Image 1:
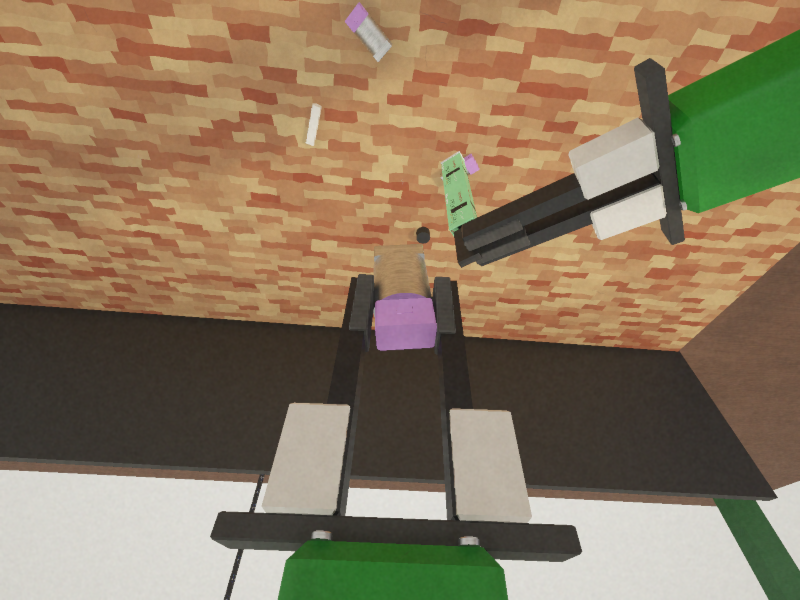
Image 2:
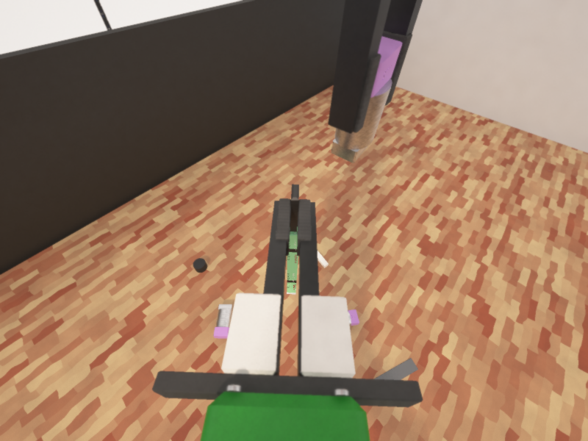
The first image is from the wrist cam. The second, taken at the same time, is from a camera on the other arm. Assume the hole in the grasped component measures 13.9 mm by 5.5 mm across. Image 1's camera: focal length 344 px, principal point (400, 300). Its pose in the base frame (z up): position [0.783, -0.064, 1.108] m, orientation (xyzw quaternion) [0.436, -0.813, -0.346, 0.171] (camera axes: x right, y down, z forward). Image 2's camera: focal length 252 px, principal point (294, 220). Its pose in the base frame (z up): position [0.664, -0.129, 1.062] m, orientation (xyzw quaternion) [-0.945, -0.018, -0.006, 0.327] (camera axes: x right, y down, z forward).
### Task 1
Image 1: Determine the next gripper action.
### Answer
Tilt the grasped component's back end 5° left and 2° away from the camera, pivoting on its leading end. Roll it 33° counterclockwise, as seen from its back end. Move the grasped component 37 mm right and 18 mm away from the camera. Then slide it straight on.
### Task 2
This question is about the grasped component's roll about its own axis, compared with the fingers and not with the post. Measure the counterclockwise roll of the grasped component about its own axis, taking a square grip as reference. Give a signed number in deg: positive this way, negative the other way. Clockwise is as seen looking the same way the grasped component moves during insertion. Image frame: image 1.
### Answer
2
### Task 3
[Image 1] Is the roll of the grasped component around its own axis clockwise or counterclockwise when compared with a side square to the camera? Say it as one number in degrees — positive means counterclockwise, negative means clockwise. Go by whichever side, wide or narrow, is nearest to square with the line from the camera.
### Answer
-3
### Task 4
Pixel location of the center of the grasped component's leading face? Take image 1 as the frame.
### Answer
(398, 257)
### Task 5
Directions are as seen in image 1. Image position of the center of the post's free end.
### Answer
(470, 261)
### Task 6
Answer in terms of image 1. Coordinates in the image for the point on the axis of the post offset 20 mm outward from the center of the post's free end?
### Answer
(474, 286)
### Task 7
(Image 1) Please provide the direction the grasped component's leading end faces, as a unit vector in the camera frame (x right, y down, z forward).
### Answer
[-0.06, -0.68, 0.73]
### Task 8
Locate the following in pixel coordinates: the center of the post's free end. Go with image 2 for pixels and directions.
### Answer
(295, 190)
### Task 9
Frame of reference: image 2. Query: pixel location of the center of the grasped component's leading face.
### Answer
(351, 147)
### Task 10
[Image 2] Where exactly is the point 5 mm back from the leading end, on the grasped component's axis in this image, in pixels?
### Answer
(353, 140)
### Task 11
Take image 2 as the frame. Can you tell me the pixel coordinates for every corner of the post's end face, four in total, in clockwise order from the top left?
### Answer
(293, 184), (297, 184), (297, 197), (293, 197)
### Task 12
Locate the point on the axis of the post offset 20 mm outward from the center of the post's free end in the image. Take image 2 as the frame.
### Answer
(296, 162)
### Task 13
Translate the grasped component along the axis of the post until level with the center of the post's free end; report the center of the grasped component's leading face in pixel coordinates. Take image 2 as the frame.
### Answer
(347, 164)
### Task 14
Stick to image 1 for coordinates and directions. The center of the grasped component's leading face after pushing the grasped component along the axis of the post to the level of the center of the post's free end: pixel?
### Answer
(399, 241)
